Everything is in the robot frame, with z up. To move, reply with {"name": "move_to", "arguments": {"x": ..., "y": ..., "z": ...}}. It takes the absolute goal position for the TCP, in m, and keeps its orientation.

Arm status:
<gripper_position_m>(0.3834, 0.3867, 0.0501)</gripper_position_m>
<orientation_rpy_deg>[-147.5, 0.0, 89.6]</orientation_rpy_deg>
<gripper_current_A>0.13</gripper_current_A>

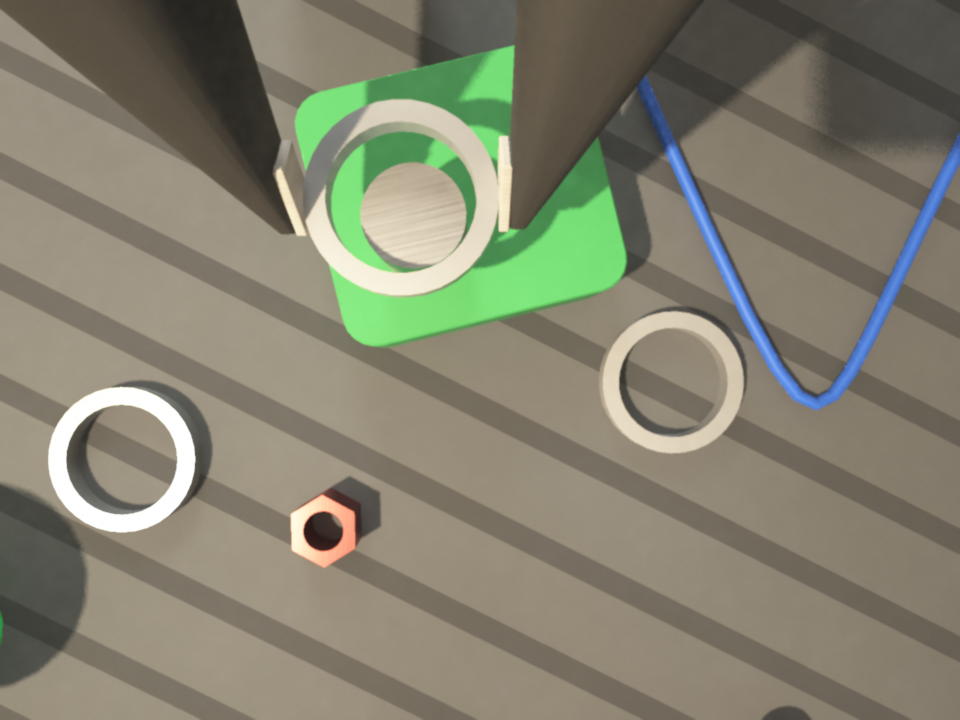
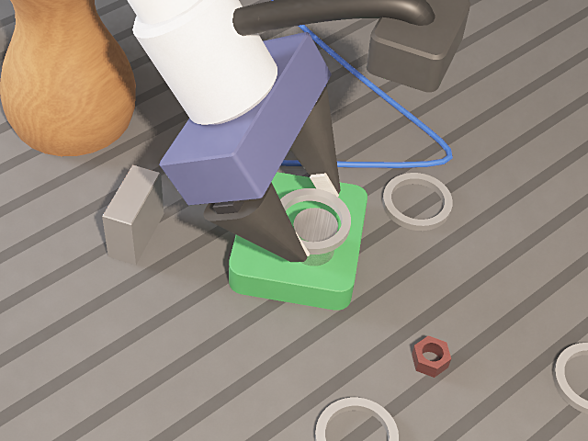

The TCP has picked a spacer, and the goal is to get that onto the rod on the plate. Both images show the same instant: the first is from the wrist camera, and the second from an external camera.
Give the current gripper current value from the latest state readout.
0.13 A
